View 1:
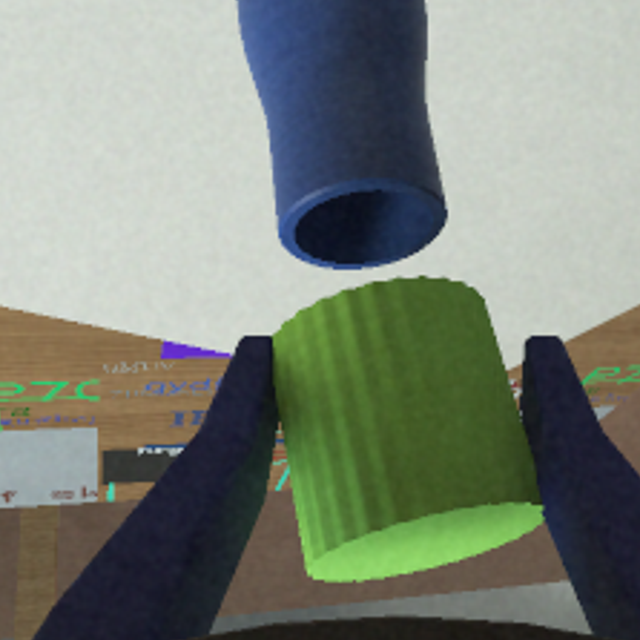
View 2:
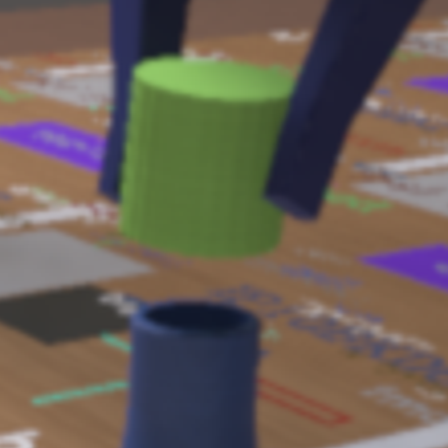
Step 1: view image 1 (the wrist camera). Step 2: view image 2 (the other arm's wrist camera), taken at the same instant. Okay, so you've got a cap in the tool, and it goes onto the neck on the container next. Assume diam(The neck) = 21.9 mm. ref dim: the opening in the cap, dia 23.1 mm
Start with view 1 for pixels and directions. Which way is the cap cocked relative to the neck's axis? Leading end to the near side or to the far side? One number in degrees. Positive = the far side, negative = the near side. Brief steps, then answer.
If it were straight, the cap would be seen about 65° from end-on
It's seen about 66° from end-on
Its tail end leans 66 - 65 = 1° to the far side, so its leading end points to the near side
Answer: -1
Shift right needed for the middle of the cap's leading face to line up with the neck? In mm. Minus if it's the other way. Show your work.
Leading end at (378, 332), neck at (363, 229)
Gap along the axis ≈ 14.5 mm
Pushed straight on, it lands at (363, 230)
Its miss has a component of 0.5 px left
Scale that way ≈ 7.79 px/mm
Offset = 0.5 / 7.79 = 0.1 mm
Answer: 0.1
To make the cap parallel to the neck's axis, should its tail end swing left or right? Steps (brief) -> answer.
Leading end at (378, 332)
20 mm back along its center line: (417, 493)
If it were straight, that would be at (402, 495)
The difference has a component of 15.1 px right
At about 9.05 px/mm, that's 15.1 / 9.05 = 1.7 mm
Its tail end leans asin(1.7 / 20) = 5° that way, so its leading end points left
Answer: Left
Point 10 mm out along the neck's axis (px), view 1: (374, 298)
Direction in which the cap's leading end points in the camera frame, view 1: [-0.23, -0.85, 0.48]
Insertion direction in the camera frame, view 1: [-0.14, -0.86, 0.49]
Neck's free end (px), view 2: (196, 316)
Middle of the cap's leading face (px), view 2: (199, 232)
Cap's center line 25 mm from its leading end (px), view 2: (217, 83)
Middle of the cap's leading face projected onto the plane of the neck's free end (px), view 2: (195, 316)
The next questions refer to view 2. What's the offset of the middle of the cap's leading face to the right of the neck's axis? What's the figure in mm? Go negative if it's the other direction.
-0.2
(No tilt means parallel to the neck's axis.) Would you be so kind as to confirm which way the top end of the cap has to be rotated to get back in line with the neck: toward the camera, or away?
Away
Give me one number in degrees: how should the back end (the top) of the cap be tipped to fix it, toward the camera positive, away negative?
-3°
